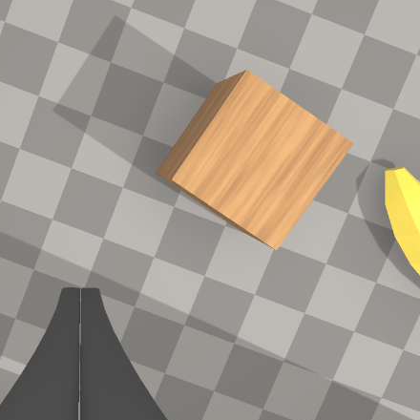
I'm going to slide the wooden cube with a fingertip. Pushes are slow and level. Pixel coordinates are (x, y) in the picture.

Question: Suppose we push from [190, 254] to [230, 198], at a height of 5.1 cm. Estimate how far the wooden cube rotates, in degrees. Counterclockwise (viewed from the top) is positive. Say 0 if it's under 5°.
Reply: 0
